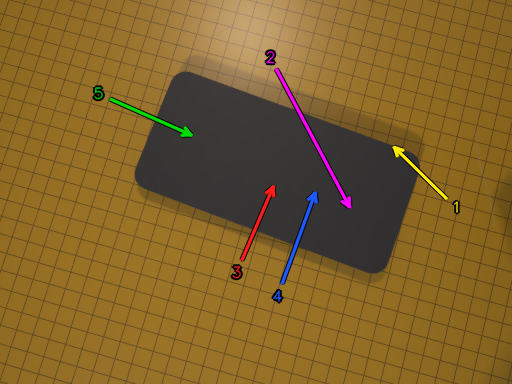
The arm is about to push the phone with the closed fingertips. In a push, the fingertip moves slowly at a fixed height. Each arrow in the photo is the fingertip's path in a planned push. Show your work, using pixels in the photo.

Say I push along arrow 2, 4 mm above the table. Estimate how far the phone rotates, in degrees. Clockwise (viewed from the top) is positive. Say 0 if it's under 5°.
Center of mass: [276, 171]
Path: [276, 69] to [349, 206]
Looking along the push, its line passes 28 mm left of the center of mass.
Pushing on the left turns it clockwise.
Answer: 28
